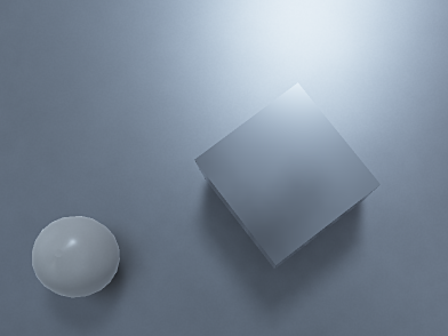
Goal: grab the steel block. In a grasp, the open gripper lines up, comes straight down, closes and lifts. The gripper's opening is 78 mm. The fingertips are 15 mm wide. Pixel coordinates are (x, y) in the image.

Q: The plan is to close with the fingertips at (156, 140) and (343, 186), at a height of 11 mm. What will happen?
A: A finger hits the steel block on the way in.
